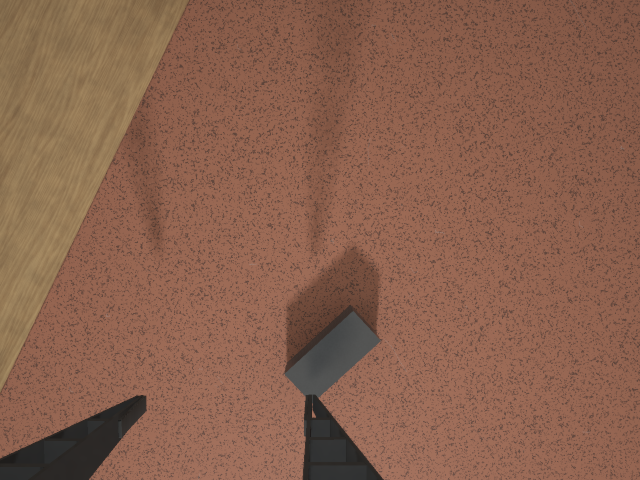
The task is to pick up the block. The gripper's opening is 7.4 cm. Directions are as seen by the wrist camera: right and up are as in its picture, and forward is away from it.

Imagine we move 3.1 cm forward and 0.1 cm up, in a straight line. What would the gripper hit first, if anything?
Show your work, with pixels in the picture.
Path of the gripper's tip: (226, 402) to (241, 373)
Height above the table: 3.1 cm to 0.0 cm
After 1.8 cm, a finger hits the block at (307, 391).
Answer: The block
